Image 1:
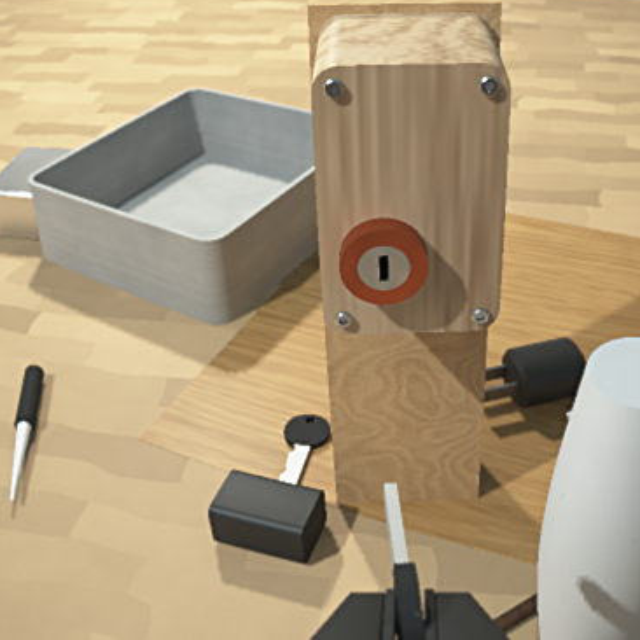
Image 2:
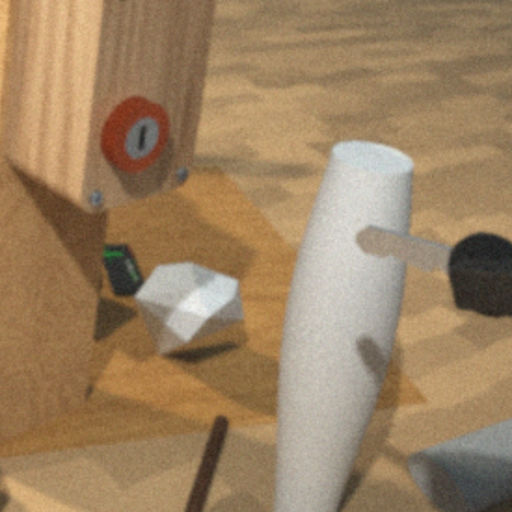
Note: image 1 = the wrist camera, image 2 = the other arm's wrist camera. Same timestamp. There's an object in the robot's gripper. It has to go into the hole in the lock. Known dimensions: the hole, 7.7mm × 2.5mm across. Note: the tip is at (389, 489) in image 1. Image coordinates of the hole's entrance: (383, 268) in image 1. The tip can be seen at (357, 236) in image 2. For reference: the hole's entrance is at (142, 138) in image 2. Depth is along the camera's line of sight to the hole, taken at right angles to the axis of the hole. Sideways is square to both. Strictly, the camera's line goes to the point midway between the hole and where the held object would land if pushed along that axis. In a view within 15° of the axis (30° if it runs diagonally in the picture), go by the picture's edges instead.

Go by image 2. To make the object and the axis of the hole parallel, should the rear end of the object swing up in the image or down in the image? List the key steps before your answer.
Tip at (357, 236)
20 mm back along its center line: (428, 257)
If it were straight, that would be at (424, 271)
The difference has a component of 14.1 px up in the image
At about 4.19 px/mm, that's 14.1 / 4.19 = 3.4 mm
Its rear end leans asin(3.4 / 20) = 10° that way, so its tip points down in the image
Answer: down

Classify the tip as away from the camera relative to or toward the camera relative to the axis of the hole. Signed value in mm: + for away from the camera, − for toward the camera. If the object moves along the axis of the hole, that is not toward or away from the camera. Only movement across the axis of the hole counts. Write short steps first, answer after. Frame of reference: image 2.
Image 2: tip at (357, 236), hole at (142, 138)
Image 1: tip at (389, 489), hole at (383, 268)
Let g be the gap along the axis, d the offset away from image 2's camera, and s the offset downward in image 2
s ≈ -3.1 mm
In image 2 it looks 59.7 mm out along the axis: 0.75 g + 0.66 d = 59.7
In image 1 it looks -0.5 mm across the axis (right is positive): 0.87 d - 0.5 s = -0.5
Solving: g = 81.7 mm, d = -2.4 mm
Answer: -2.4

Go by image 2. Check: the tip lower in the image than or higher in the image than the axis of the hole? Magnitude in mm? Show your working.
Tip at (357, 236), hole at (142, 138)
Gap along the axis ≈ 81.1 mm
Pushed straight in, it lands at (142, 126)
Its miss has a component of 10.1 px up in the image
Scale that way ≈ 3.31 px/mm
Offset = 10.1 / 3.31 = 3.1 mm
Answer: higher, 3.1 mm
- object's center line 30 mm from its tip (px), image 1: (405, 601)
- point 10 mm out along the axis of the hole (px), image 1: (384, 290)
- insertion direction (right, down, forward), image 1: [-0.04, -0.45, 0.89]
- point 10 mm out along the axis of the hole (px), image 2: (164, 149)
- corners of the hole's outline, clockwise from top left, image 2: (140, 126), (146, 125), (143, 148), (137, 150)
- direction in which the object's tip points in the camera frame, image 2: [-0.76, -0.12, 0.64]
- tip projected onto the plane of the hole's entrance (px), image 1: (381, 255)

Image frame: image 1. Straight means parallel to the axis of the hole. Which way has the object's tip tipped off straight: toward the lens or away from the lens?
Away from the lens, by 9°.

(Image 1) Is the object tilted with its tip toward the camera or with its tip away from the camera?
It's tilted 9° with its tip away from the camera.

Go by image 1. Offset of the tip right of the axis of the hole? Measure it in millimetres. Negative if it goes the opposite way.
-0.5
